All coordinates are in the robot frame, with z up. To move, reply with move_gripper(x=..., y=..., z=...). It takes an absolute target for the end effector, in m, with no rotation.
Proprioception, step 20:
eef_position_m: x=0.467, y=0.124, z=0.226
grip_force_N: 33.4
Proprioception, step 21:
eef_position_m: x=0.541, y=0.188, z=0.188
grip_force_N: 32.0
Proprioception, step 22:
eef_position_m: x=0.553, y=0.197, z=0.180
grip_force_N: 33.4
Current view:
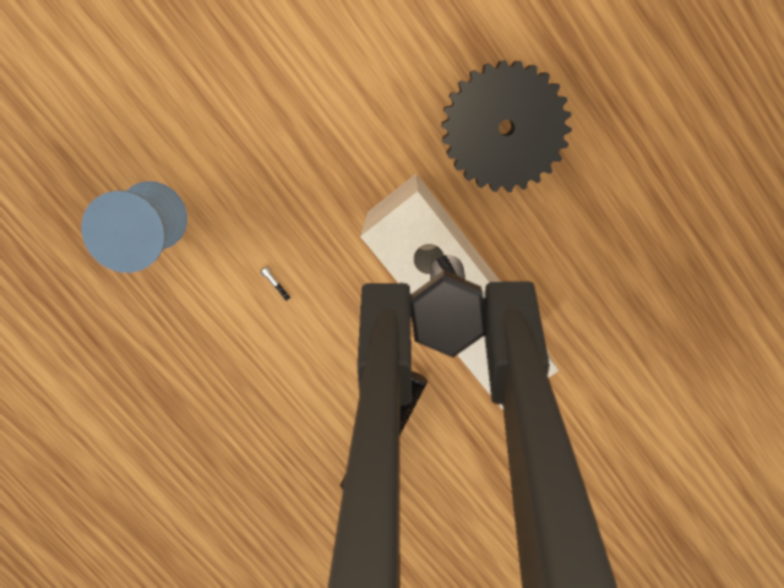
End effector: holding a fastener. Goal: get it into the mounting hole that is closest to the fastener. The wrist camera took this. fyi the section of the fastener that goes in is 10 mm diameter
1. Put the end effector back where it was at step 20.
move_gripper(x=0.467, y=0.124, z=0.226)
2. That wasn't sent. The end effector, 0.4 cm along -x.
move_gripper(x=0.549, y=0.197, z=0.180)
